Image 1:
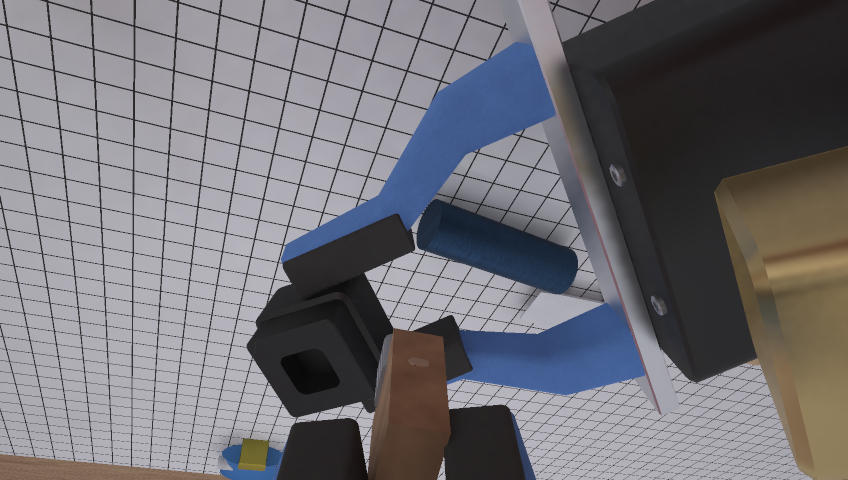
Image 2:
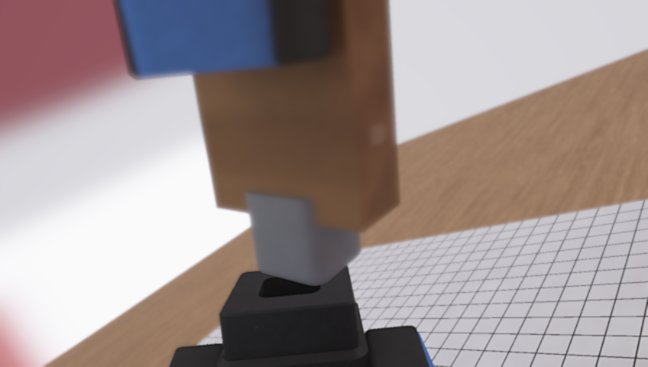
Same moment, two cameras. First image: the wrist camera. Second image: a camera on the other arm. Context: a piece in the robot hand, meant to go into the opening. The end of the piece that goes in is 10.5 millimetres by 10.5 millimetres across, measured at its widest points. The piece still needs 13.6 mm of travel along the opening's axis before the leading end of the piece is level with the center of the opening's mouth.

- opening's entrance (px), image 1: (310,372)
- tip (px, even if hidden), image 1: (407,357)
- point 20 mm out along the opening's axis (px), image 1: (279,434)
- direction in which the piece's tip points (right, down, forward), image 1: [-0.01, -0.40, 0.92]
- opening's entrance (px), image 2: (290,284)
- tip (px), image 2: (310,260)
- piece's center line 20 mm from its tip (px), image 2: (291,103)
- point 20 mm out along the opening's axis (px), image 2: (280,185)
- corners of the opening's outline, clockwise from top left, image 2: (264,277), (320,272), (320,292), (256,298)
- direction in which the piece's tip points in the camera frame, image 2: [0.10, 0.95, 0.28]
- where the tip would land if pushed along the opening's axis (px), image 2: (320,360)
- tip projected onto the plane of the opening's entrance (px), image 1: (417,319)
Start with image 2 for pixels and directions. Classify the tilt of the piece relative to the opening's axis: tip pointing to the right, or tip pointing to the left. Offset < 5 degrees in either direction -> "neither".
neither
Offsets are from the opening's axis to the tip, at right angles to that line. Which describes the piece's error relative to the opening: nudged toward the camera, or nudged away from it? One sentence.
It's nudged toward the camera.
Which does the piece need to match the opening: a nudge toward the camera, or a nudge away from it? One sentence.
It needs a nudge away from the camera.
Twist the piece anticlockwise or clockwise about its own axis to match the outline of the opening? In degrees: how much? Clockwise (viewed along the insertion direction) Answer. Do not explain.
anticlockwise, 36 degrees
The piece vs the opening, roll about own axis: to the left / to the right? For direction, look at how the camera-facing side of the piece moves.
left
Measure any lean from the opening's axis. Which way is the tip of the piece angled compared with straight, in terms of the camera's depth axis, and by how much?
Away from the camera, 10°
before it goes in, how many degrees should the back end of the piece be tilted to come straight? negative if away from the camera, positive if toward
-10°
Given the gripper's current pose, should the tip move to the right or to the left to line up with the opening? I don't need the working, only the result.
left
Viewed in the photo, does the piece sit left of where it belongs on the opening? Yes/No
No
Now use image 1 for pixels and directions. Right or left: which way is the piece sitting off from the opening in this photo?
right
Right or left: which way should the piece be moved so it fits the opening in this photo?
left
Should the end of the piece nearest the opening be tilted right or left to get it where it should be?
right
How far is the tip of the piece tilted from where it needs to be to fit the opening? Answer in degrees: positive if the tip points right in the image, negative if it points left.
-7°
